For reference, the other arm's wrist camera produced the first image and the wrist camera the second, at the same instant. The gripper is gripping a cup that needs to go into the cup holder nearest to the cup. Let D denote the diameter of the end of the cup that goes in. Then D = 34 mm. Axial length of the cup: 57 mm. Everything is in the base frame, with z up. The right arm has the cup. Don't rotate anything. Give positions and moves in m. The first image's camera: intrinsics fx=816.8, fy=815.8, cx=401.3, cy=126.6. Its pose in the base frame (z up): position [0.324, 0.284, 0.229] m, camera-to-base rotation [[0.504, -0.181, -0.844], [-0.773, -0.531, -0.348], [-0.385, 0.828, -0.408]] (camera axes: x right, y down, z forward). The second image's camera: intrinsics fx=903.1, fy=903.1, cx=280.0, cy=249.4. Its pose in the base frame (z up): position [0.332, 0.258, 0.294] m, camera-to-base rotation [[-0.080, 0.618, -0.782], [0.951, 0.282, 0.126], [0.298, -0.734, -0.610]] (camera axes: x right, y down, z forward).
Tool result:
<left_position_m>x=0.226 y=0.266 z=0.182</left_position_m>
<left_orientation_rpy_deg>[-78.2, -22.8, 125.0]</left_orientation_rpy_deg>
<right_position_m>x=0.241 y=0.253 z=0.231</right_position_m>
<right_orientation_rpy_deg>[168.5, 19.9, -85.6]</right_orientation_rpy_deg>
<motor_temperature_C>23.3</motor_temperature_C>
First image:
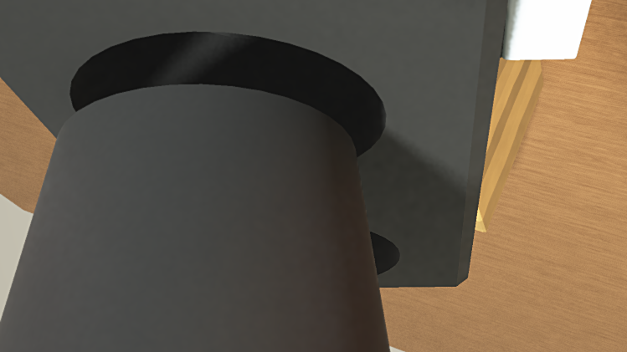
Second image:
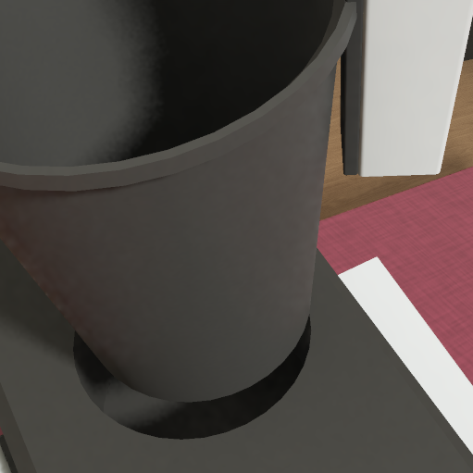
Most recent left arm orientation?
[-78.2, -22.8, 125.0]
